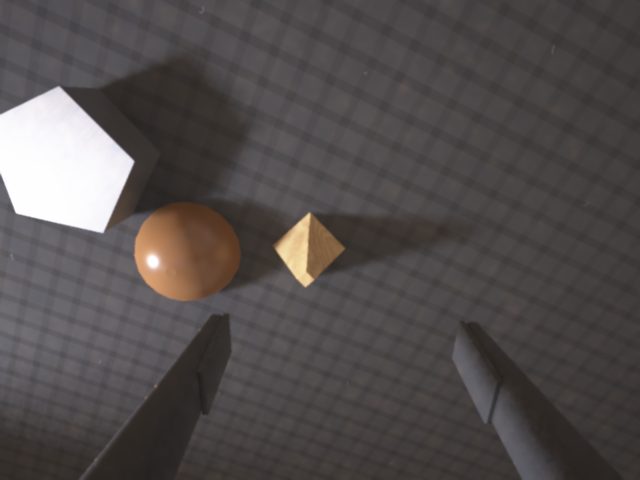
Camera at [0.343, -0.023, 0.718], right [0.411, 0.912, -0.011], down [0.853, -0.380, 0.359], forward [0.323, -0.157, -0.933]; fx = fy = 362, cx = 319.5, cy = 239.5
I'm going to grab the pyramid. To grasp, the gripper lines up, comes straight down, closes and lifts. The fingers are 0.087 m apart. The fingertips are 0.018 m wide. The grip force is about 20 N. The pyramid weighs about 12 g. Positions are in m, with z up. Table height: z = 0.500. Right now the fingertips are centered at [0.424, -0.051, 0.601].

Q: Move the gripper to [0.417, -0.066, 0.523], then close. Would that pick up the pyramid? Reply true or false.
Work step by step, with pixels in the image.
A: Open fingertips: [234, 253] and [381, 258]
Their height above the table: 0.023 m
Way in: clear.
The fingers overlap it by 0.023 m from their tips.
Width at the pads: 0.027 m
Once gripped, the pads press on it about 25° from head-on.
Weight: about 12 g
Center of mass: [308, 255], 0.002 m horizontally from the middle of where it's gripped
The pads can hold that.
Answer: true

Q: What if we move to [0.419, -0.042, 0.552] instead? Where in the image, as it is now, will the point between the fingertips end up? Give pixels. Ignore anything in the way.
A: [350, 264]

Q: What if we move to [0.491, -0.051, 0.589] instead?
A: [396, 428]

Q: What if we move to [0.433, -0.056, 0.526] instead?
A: [335, 274]

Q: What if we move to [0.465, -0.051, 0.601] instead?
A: [380, 410]

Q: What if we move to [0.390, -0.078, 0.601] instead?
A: [239, 291]

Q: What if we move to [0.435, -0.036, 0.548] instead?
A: [372, 283]

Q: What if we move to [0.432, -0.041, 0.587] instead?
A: [370, 325]

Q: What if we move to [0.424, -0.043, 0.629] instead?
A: [369, 382]
